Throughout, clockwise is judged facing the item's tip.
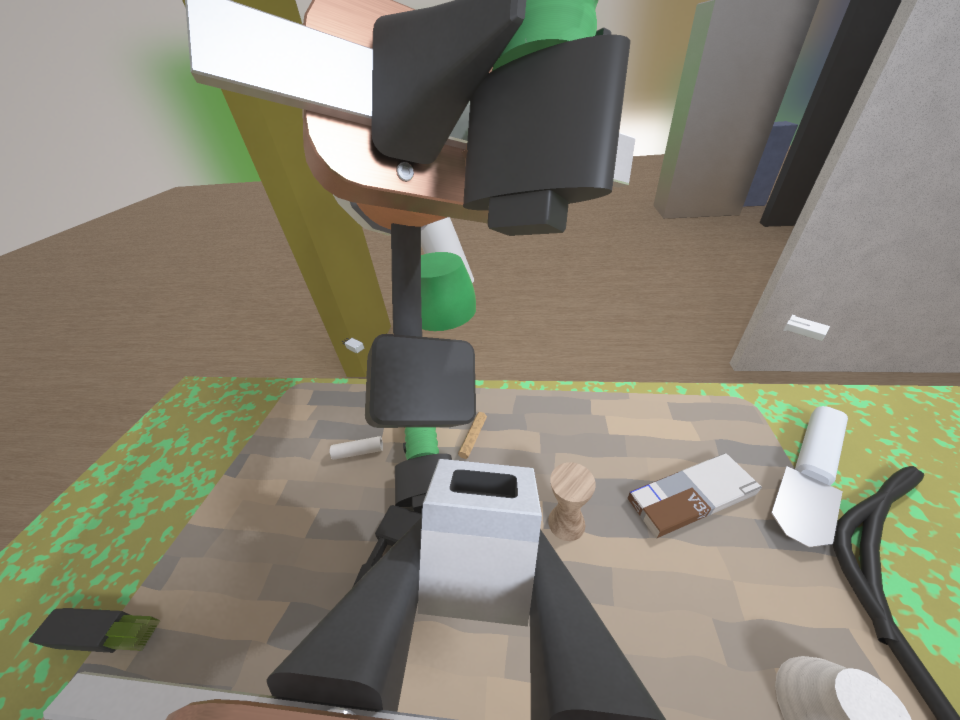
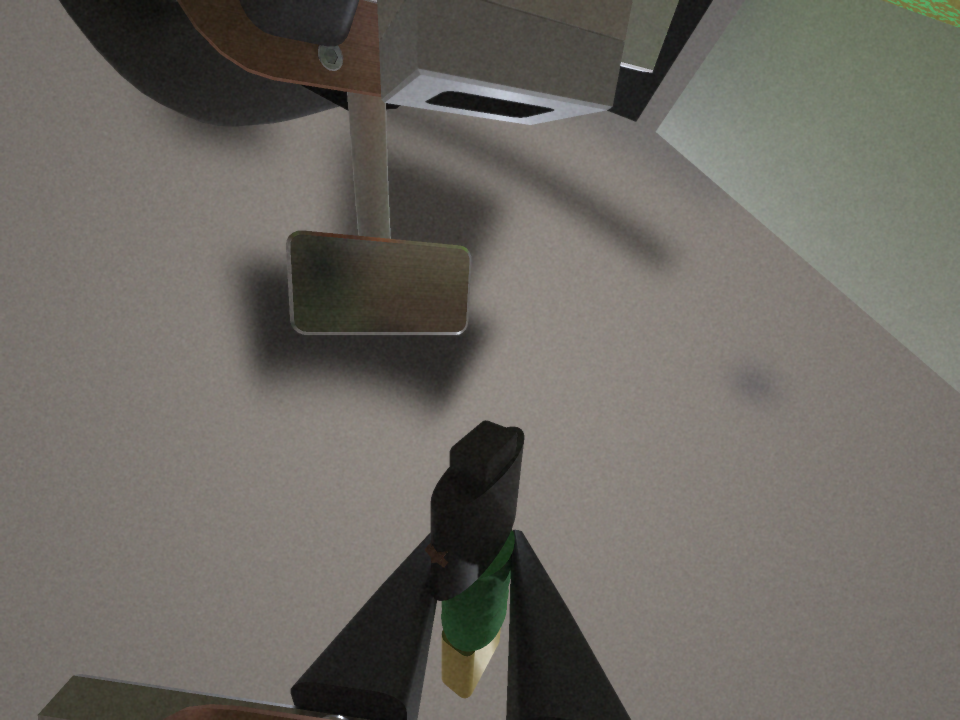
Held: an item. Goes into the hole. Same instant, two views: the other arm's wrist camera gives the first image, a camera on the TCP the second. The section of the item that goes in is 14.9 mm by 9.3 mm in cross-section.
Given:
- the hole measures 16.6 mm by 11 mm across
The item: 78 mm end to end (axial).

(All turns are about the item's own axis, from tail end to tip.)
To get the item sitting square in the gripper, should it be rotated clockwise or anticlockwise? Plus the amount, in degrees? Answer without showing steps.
27° anticlockwise
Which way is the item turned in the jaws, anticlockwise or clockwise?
clockwise
